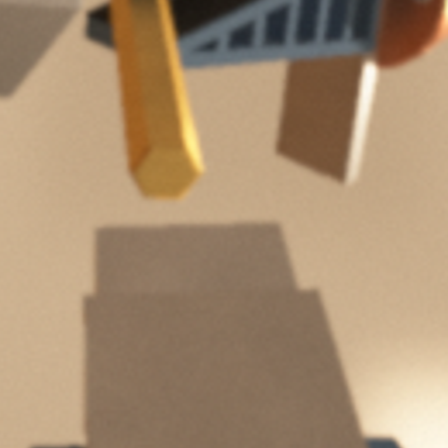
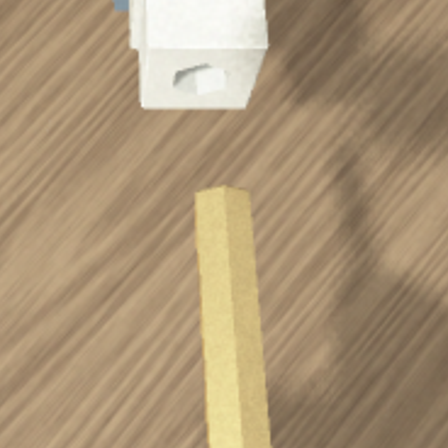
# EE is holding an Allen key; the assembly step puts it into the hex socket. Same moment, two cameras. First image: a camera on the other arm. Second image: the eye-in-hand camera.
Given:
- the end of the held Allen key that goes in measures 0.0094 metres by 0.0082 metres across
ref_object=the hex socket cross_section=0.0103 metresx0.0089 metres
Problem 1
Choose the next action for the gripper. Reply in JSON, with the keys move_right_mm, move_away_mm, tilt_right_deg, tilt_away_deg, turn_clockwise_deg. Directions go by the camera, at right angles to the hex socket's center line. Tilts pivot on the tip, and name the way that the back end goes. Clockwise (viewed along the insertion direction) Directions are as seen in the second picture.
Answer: {"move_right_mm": -1.9, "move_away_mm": -0.8, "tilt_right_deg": 0, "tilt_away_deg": 0, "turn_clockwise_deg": 4}
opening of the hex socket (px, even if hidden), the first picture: (185, 291)
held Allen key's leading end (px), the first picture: (165, 174)
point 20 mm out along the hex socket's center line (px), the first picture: (169, 188)
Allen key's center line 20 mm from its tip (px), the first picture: (153, 95)
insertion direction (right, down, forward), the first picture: [0.04, 0.40, -0.92]
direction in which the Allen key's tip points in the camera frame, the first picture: [0.04, 0.40, -0.91]
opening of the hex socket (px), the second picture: (200, 80)
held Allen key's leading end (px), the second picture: (221, 194)
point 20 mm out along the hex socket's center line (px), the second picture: (208, 193)
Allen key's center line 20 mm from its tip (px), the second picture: (230, 322)
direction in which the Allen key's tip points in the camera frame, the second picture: [-0.04, -0.91, 0.40]
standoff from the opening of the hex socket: 20.0 mm
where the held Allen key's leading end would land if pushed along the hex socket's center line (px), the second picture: (213, 81)
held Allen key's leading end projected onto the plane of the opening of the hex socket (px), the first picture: (181, 276)
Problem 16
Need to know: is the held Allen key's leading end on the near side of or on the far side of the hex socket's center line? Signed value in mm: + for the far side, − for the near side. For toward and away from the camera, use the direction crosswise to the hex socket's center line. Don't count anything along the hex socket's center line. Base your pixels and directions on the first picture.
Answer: -2.1
